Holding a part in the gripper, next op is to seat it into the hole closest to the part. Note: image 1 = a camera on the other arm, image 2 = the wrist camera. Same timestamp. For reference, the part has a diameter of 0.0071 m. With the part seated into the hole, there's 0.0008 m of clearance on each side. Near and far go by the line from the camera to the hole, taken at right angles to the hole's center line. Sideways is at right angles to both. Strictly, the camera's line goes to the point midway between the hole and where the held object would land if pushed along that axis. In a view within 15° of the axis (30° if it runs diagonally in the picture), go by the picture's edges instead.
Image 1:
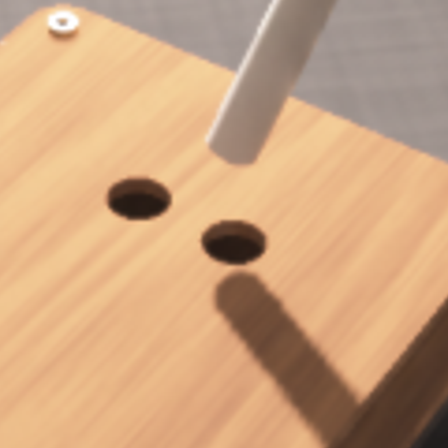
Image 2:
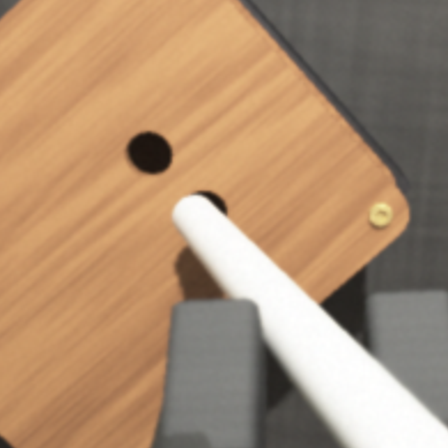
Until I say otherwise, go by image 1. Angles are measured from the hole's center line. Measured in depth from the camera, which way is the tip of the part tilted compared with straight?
Toward the camera
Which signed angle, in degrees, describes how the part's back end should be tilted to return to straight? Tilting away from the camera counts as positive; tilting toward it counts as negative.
-7°
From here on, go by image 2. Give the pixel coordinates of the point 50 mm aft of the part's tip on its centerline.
(297, 333)
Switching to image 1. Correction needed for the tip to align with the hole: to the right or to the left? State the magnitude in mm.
Right, 1.0 mm
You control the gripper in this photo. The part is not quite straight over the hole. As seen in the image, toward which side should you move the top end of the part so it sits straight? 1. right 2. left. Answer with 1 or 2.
2
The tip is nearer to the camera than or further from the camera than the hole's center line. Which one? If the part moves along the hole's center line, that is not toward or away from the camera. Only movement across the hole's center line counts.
Further
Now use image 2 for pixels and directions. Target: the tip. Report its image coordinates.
(193, 216)
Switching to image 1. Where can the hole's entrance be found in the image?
(234, 242)
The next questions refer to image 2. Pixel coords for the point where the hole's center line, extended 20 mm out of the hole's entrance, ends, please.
(188, 247)
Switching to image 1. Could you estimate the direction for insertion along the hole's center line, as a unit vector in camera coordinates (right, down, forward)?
[-0.08, 0.79, 0.60]
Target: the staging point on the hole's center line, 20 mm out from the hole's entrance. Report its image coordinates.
(241, 123)
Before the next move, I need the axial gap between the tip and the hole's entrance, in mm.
13.2 mm
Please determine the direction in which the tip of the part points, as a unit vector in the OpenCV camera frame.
[-0.40, 0.79, 0.45]
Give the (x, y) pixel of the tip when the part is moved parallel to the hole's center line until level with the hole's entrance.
(227, 226)
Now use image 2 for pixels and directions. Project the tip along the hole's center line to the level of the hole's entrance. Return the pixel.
(203, 196)
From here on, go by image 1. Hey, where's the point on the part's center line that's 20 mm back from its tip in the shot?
(294, 23)
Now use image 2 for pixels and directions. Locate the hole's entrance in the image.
(204, 212)
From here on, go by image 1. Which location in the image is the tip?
(231, 148)
